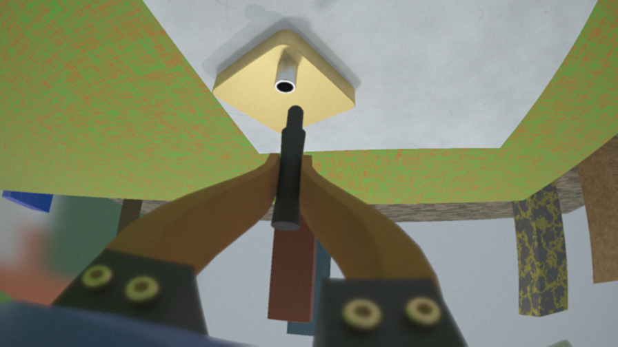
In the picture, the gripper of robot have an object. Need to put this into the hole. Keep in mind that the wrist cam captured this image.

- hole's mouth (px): (285, 87)
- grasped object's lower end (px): (296, 109)
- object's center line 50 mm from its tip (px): (287, 200)
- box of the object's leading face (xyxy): [289, 105, 302, 113]
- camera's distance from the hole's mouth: 15.4 cm
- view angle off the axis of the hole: 51 deg
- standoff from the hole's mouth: 16.2 mm
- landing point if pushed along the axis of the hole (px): (298, 85)
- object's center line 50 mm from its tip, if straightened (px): (287, 205)
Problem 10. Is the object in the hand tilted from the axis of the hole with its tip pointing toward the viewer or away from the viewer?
away
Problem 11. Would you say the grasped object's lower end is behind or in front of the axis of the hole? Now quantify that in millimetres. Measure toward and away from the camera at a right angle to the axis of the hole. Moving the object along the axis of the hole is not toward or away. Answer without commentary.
in front, 3.0 mm
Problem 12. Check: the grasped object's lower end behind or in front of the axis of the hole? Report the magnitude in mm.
in front, 3.0 mm
